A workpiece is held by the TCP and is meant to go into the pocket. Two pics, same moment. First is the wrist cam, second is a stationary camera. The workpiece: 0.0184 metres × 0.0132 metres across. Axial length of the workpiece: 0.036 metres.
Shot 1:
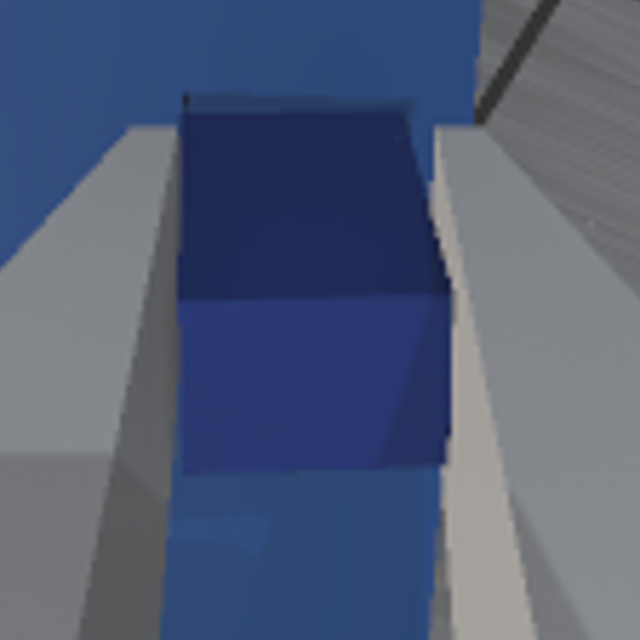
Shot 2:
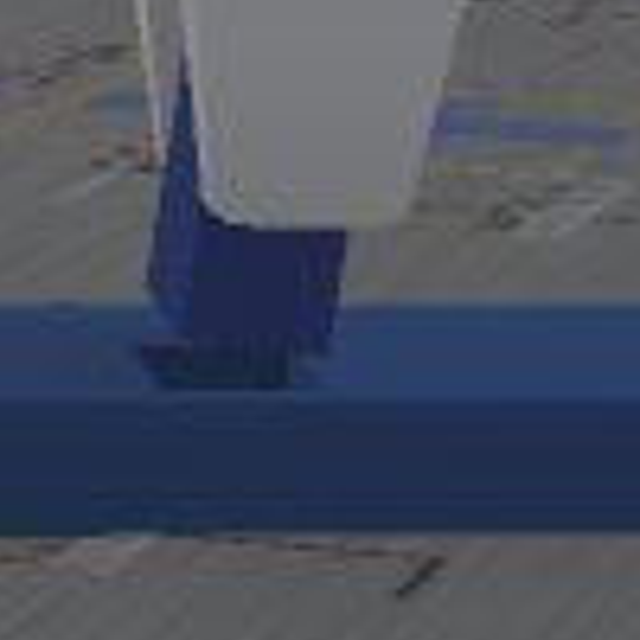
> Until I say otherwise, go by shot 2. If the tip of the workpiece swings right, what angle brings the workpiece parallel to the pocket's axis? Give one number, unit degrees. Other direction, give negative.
8

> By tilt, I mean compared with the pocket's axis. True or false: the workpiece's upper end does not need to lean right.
true

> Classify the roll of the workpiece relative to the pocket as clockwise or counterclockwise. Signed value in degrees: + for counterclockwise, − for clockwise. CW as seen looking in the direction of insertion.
2

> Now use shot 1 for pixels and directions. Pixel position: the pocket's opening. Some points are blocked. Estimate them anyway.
(295, 169)

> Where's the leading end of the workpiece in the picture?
(292, 184)

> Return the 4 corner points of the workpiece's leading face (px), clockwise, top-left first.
(180, 113), (402, 108), (400, 253), (184, 258)

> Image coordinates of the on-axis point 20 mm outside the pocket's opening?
(294, 297)

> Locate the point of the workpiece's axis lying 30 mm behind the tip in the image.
(312, 347)

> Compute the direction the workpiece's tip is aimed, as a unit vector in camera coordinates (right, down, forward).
[-0.05, -0.33, 0.94]

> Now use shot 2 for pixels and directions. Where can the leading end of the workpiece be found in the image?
(234, 322)

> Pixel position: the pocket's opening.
(225, 366)

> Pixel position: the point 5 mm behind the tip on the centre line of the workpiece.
(244, 267)

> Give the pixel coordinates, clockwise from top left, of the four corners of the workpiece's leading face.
(144, 288), (288, 306), (327, 357), (178, 339)

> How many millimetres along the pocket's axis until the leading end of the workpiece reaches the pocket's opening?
4 mm

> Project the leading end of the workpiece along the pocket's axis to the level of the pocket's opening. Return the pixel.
(233, 365)

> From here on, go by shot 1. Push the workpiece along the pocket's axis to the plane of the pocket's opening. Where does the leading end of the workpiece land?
(292, 162)

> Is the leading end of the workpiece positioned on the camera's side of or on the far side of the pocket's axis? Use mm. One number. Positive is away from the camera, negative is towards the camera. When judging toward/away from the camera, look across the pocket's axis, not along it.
-1

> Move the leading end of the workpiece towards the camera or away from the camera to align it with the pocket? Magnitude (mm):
away, 1 mm
